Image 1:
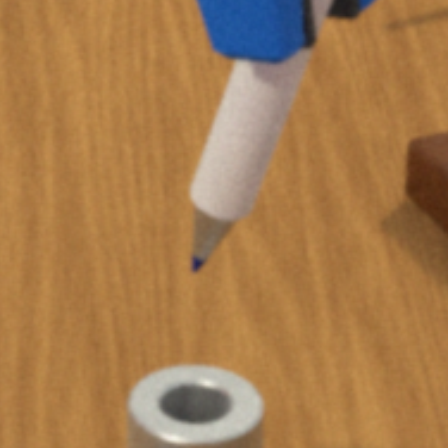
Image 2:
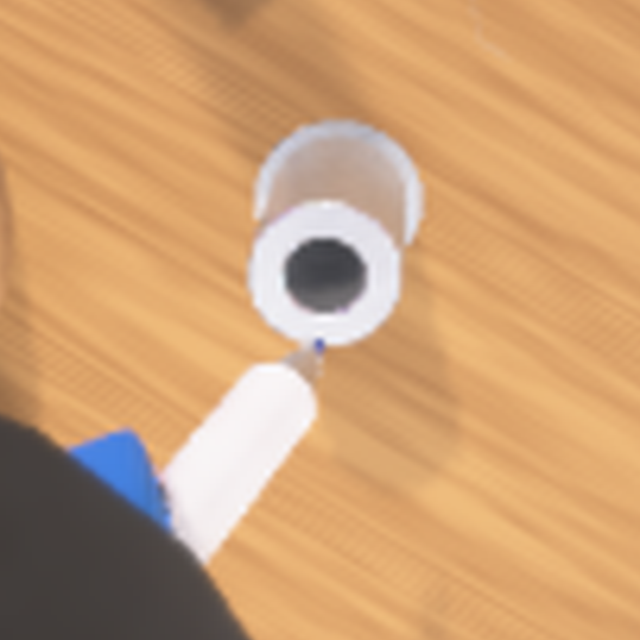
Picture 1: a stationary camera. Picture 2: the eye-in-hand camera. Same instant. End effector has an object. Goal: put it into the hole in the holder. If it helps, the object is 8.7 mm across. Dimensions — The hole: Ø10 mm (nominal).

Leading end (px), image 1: [194, 270]
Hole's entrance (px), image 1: [195, 401]
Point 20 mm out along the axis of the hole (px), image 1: [195, 279]
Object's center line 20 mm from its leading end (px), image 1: [234, 162]
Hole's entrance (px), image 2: [324, 276]
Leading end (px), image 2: [322, 342]
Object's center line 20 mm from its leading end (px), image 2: [253, 428]
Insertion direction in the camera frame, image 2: [0.18, -0.37, 0.91]
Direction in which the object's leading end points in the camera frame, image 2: [0.46, -0.45, 0.77]
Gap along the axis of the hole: 20.7 mm
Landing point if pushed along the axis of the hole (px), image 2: [332, 280]
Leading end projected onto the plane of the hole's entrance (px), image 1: [193, 397]
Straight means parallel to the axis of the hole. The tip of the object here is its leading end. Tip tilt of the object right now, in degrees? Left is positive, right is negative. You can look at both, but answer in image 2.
-15.8°
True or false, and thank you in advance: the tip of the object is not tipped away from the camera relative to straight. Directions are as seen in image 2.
True
